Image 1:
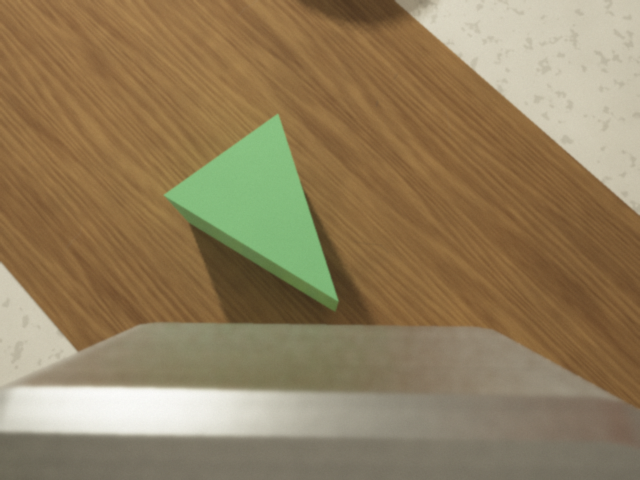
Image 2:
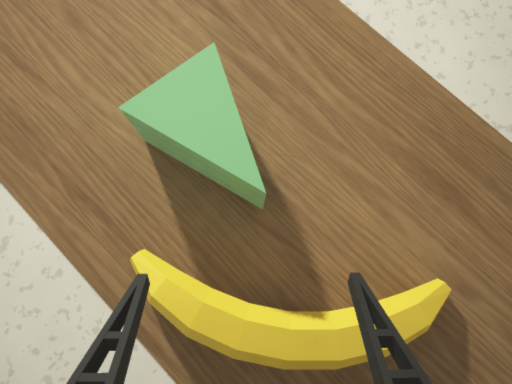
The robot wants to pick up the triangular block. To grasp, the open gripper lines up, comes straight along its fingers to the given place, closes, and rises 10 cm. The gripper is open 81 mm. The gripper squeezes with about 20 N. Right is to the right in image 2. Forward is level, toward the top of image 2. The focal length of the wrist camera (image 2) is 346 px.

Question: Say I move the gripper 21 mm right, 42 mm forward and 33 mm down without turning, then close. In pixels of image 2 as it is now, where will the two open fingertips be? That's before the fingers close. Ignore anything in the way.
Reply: (211, 195) and (365, 195)

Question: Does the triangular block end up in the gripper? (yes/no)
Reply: no

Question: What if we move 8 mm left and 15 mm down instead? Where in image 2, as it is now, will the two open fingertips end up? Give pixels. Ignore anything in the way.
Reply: (139, 278) and (321, 276)

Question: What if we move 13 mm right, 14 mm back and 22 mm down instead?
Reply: (188, 309) and (365, 307)

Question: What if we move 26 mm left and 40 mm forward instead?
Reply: (94, 182) and (283, 182)

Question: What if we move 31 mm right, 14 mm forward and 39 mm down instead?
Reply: (231, 249) and (385, 248)

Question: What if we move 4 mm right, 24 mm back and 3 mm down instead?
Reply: (157, 340) and (361, 339)
